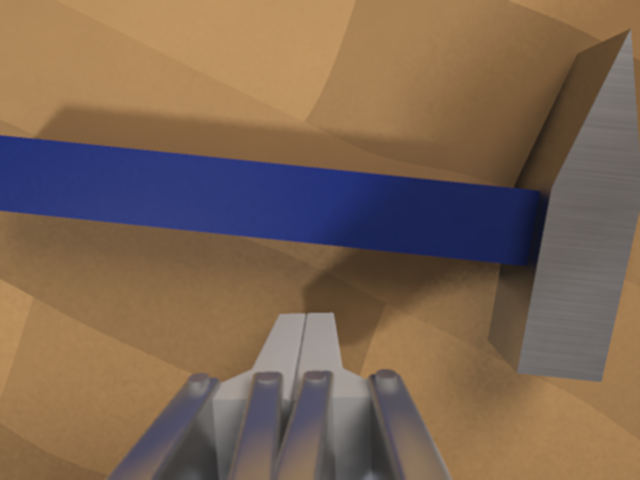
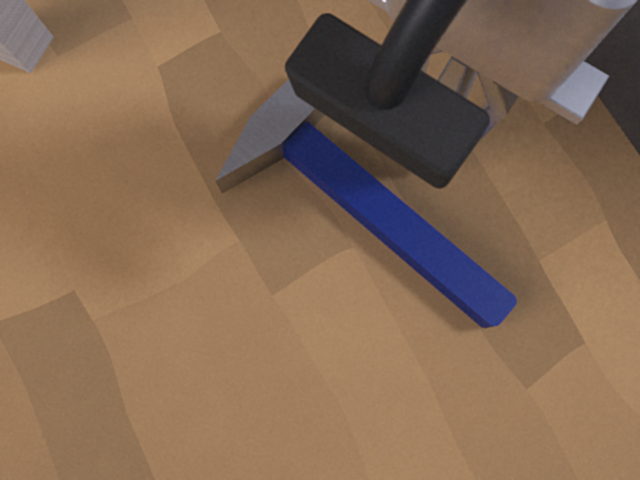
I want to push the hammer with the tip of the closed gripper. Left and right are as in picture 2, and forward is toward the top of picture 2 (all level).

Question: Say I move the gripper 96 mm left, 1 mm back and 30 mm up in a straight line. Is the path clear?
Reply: Yes
